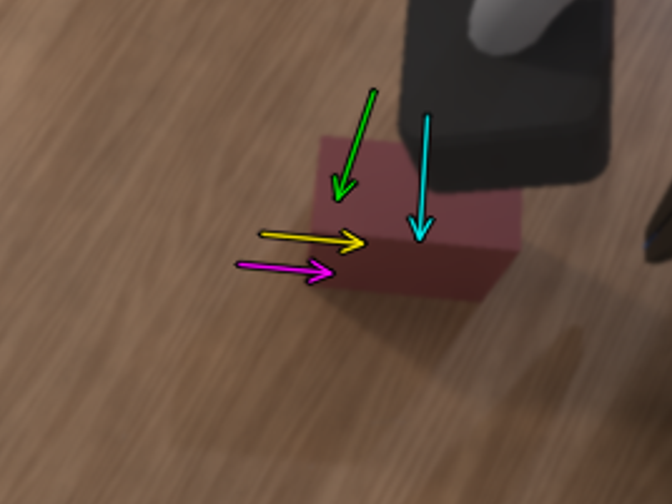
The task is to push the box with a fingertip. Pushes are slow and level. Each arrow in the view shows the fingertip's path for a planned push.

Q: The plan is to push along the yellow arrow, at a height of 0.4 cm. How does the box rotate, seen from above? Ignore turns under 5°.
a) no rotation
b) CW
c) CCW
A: a

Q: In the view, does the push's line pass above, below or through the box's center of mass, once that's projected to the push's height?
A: Through it

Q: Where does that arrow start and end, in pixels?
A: From [261, 234] to [362, 243]
